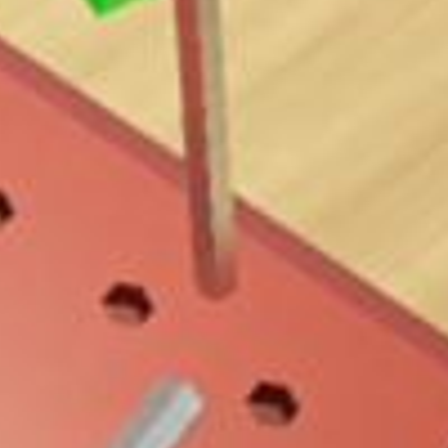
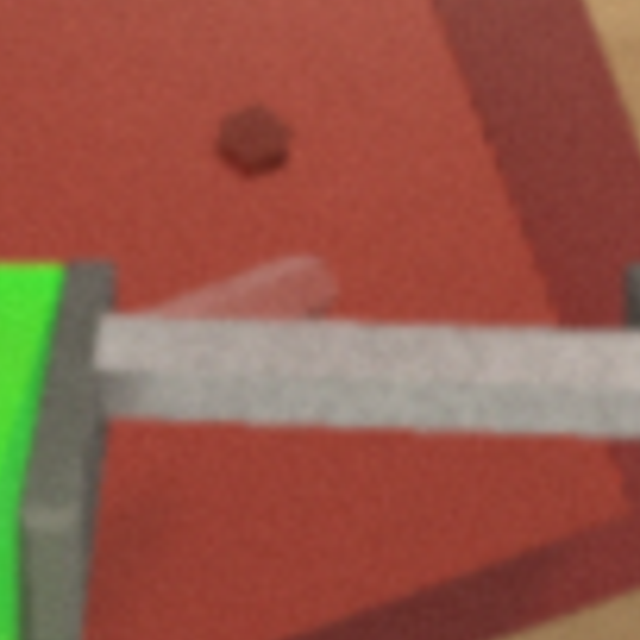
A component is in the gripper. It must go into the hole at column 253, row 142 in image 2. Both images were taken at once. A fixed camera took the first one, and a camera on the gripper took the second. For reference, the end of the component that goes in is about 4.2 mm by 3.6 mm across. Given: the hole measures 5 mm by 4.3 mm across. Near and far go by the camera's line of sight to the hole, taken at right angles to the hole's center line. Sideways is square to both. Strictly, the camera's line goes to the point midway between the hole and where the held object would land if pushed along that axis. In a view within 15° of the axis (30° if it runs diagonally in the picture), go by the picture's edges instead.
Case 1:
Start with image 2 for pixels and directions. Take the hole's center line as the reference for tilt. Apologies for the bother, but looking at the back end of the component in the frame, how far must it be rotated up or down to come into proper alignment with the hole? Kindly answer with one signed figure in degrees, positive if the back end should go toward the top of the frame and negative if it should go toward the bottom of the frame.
-13°
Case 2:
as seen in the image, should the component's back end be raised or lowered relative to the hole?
it should be lowered.
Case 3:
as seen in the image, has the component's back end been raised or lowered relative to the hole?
it's been raised.
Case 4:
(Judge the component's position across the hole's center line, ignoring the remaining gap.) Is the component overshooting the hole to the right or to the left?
right
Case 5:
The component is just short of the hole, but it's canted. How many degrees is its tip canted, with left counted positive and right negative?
-5°
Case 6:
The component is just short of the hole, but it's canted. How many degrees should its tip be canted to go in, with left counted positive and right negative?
+5°
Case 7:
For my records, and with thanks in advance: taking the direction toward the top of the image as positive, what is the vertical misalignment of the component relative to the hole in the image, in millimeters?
-6.0 mm
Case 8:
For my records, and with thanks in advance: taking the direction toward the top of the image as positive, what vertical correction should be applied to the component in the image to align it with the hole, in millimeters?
+6.0 mm
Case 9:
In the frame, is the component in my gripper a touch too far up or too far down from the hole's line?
down
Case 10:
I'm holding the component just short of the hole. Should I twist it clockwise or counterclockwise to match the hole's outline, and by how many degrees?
Counterclockwise, 22 degrees.
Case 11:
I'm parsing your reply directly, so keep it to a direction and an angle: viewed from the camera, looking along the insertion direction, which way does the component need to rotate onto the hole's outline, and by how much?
counterclockwise 22°
